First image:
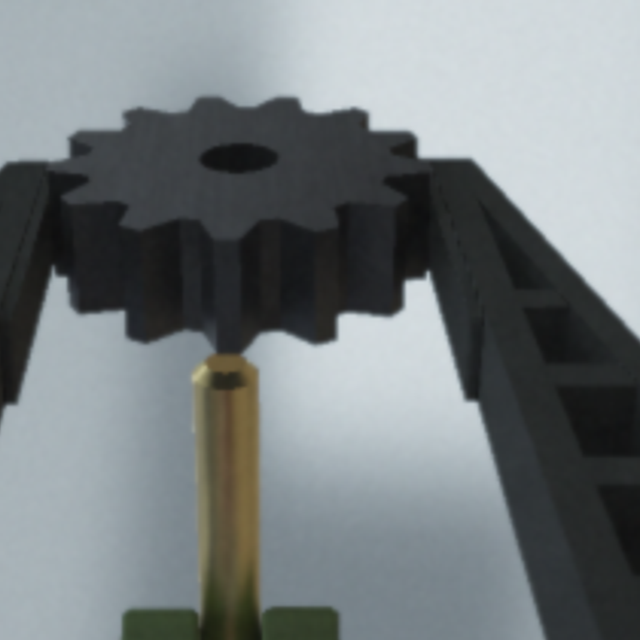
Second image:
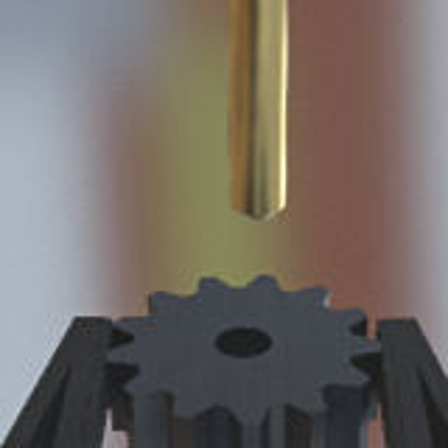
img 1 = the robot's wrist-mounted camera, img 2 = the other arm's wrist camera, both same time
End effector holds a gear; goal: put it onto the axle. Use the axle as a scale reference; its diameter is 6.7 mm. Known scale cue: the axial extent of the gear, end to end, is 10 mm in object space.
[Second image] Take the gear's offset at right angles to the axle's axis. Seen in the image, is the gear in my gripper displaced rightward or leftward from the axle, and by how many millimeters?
Leftward, 2 mm

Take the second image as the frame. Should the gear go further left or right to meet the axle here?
right

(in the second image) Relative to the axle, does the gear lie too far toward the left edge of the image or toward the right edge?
It lies too far toward the left edge.

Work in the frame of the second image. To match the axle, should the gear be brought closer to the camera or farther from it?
Farther

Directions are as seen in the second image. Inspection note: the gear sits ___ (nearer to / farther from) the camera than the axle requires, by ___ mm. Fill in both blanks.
Nearer to, 7 mm
